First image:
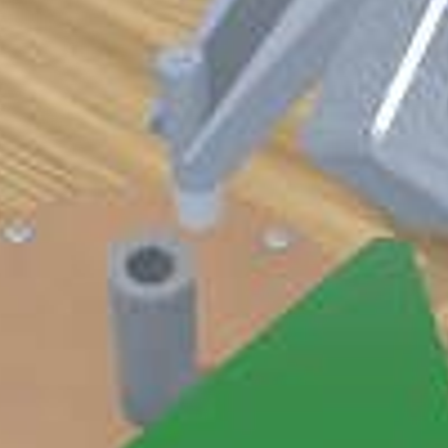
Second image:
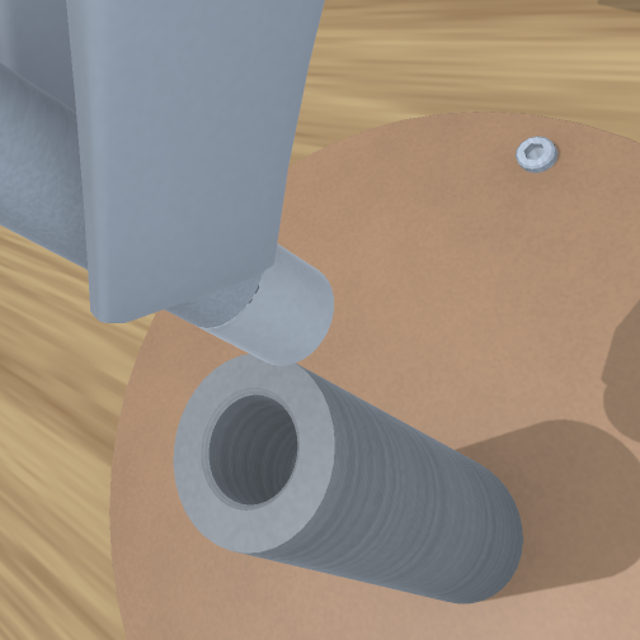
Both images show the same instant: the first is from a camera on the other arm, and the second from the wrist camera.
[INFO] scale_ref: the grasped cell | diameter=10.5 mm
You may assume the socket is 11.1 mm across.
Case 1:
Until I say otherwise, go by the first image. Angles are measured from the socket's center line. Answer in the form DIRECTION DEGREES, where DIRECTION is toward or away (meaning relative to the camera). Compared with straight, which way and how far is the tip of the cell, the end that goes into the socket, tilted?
toward 4.2
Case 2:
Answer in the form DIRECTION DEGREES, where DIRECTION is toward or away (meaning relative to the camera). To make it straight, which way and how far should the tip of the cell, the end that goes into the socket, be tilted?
away 4.2
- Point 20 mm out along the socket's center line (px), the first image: (147, 204)
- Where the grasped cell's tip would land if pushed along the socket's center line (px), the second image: (326, 336)
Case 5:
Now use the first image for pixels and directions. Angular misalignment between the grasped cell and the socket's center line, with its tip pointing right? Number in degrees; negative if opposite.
5.0
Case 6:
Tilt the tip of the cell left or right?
Left
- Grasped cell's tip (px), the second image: (291, 315)
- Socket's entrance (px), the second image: (248, 446)
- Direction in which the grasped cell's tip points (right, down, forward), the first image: [0.11, 0.66, 0.74]
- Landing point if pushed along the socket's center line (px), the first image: (201, 235)
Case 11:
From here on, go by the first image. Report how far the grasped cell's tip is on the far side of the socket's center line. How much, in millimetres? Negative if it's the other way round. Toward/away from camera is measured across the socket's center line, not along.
8.1
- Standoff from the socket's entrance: 7.0 mm
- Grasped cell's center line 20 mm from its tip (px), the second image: (150, 233)
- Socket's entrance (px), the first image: (150, 264)
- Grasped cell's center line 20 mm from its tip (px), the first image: (191, 147)
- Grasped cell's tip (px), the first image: (201, 214)
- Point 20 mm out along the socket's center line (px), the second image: (123, 398)
